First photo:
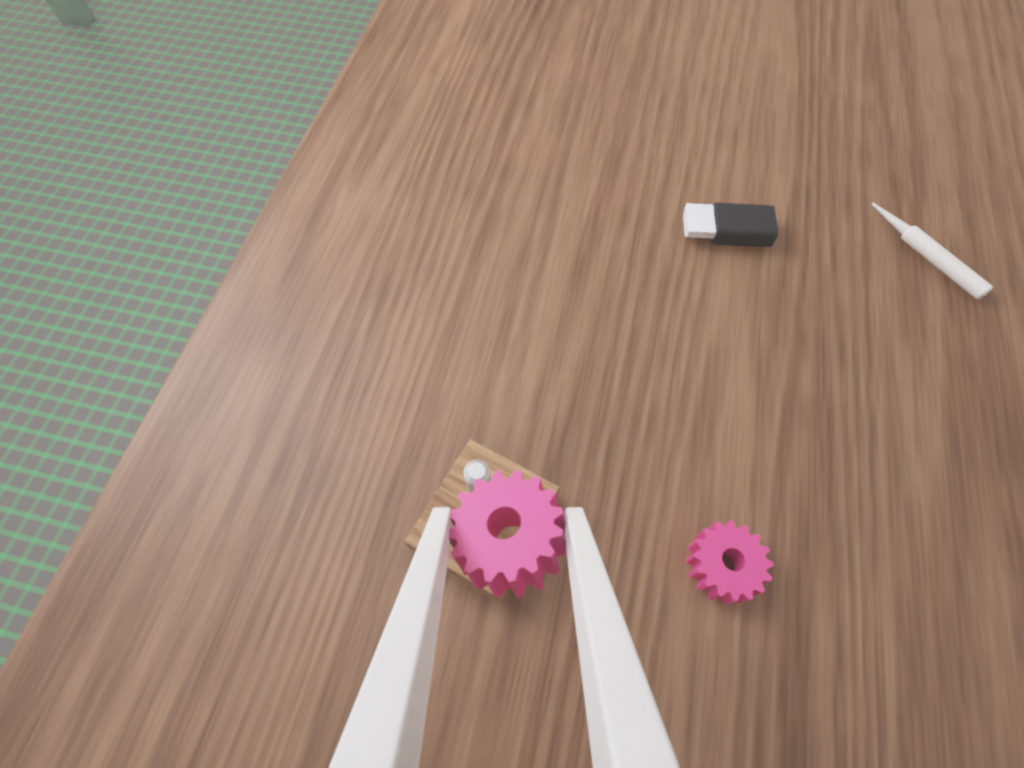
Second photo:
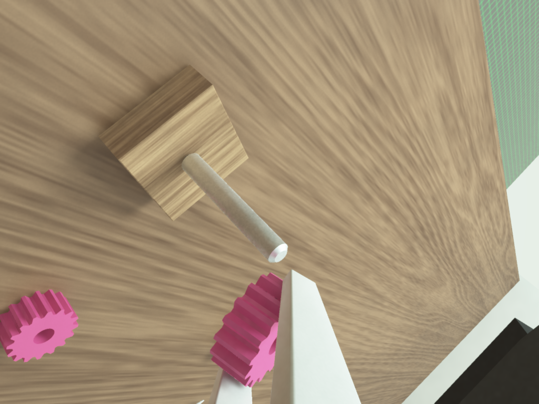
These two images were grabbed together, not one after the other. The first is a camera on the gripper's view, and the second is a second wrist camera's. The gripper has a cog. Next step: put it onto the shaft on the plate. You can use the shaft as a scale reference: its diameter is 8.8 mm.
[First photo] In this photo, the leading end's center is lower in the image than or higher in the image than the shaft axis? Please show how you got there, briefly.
Leading end at (512, 541), shaft at (476, 470)
Gap along the axis ≈ 15.2 mm
Pushed straight on, it lands at (512, 552)
Its miss has a component of 81.6 px down in the image
Scale that way ≈ 3.1 px/mm
Offset = 81.6 / 3.1 = 26.3 mm
Answer: Lower

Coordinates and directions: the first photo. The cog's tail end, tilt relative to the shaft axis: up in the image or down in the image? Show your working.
Leading end at (512, 541)
10 mm back along its center line: (505, 527)
If it were straight, that would be at (512, 533)
The difference has a component of 6.9 px up in the image
At about 3.7 px/mm, that's 6.9 / 3.7 = 1.9 mm
Its tail end leans asin(1.9 / 10) = 11° that way, so its leading end points down in the image
Answer: Up

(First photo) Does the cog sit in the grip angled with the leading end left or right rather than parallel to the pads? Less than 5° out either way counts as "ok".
Right

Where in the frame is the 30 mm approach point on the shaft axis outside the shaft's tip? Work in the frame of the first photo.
(470, 436)

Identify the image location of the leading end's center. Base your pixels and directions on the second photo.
(244, 317)

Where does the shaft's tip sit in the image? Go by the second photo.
(280, 256)

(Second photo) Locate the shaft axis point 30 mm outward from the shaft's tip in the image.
(338, 316)

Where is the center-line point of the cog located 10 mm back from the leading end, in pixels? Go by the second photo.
(270, 335)

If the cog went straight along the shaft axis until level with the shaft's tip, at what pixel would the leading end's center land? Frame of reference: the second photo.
(216, 283)
